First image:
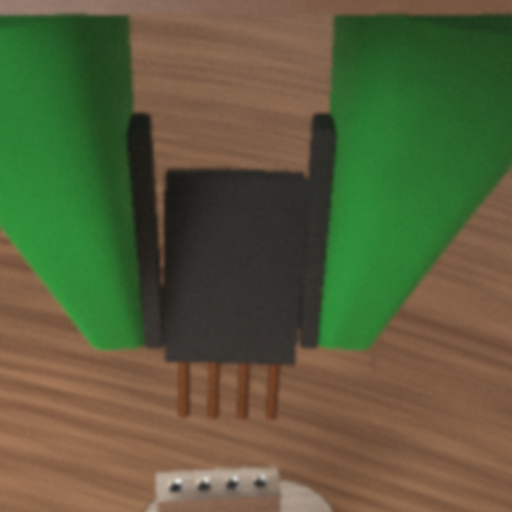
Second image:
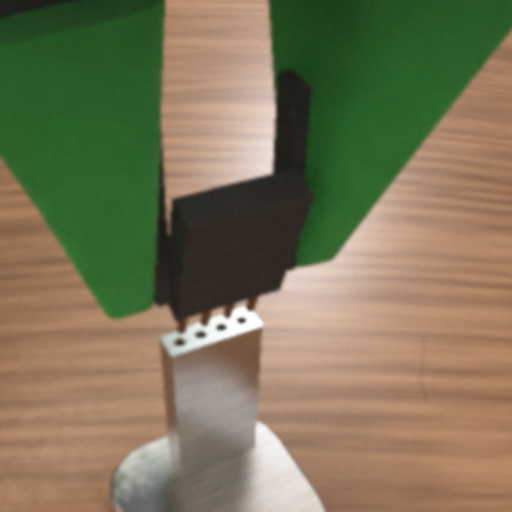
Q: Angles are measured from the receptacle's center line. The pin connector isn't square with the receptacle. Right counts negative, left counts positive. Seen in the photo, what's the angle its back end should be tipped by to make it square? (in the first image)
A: 2°
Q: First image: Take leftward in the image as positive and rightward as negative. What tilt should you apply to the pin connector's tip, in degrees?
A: -2°
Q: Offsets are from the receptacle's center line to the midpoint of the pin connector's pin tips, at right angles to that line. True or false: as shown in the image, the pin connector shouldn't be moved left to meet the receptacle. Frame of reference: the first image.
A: False
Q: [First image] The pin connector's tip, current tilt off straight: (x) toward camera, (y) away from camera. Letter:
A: x
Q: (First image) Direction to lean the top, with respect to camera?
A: Toward the camera.
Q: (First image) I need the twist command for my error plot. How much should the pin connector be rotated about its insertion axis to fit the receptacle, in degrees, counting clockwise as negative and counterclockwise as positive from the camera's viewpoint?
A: 4°
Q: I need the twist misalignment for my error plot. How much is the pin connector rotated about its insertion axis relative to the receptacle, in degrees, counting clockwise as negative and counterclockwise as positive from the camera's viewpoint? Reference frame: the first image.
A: -4°
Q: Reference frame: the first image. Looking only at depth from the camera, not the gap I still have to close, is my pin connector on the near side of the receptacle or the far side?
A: It's on the far side.
